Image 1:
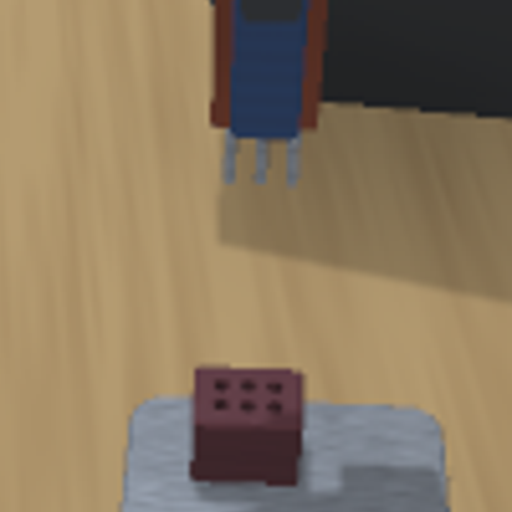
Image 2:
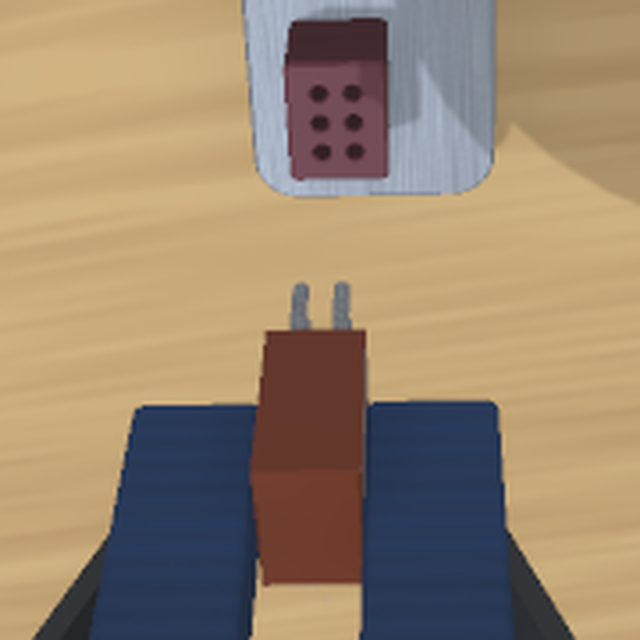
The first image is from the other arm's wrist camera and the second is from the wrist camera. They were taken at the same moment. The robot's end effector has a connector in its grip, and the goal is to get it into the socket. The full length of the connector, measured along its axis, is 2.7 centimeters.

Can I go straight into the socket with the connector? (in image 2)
Yes. It's lined up and straight, so guide it straight in.
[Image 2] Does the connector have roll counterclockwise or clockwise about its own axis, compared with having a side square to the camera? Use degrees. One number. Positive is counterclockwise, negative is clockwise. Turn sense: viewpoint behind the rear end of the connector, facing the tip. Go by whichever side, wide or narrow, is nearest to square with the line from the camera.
6
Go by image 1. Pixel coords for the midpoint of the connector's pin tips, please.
(260, 171)
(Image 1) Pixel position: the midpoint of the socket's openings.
(248, 395)
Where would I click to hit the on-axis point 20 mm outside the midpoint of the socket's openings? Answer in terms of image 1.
(254, 279)
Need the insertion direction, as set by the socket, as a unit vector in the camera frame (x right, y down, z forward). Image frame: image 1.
[0.00, 0.70, 0.71]
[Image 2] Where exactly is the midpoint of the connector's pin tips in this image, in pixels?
(323, 322)
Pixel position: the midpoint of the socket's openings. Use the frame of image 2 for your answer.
(337, 123)
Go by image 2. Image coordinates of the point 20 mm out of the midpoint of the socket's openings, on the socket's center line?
(330, 222)
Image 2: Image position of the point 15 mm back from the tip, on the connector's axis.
(316, 431)
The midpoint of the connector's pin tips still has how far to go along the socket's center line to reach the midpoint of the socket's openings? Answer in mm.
36.4 mm
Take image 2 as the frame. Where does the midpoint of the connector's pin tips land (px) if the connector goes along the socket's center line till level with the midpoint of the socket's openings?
(337, 123)
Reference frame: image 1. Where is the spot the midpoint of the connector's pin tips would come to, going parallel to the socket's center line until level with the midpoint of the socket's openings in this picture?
(248, 395)
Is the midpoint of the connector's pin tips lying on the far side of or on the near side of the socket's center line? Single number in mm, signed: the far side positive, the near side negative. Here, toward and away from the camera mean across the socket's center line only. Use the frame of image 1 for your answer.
0.0
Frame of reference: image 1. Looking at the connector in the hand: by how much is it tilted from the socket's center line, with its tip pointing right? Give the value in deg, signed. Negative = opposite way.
0
